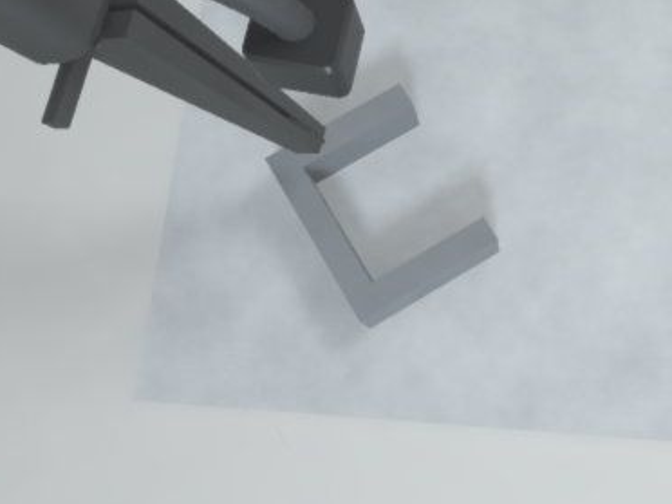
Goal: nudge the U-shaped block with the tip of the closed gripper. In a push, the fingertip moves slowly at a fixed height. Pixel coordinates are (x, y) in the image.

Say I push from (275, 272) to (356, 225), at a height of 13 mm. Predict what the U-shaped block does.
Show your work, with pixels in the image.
In the image, it goes mostly right.
The center of mass is at (368, 215).
The push's line passes through the center of mass.
Pushing right, through the center of mass, slides it with almost no turn.
Answer: It slides along with almost no turn.
